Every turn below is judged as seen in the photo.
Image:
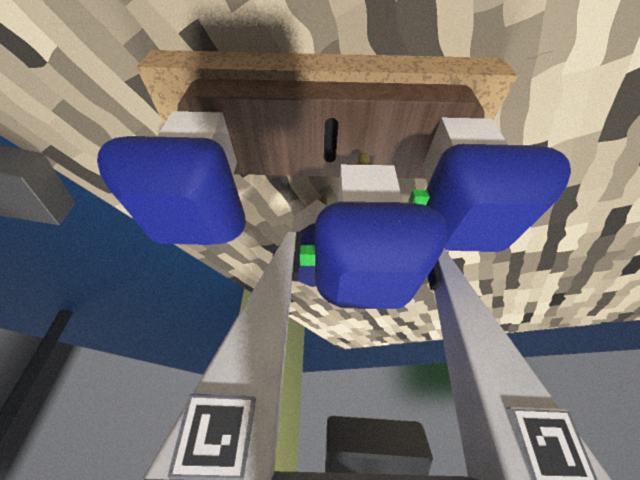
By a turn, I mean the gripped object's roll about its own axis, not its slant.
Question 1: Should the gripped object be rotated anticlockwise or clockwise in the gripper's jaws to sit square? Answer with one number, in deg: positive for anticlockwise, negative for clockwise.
-4
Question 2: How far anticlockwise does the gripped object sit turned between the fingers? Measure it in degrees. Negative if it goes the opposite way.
4
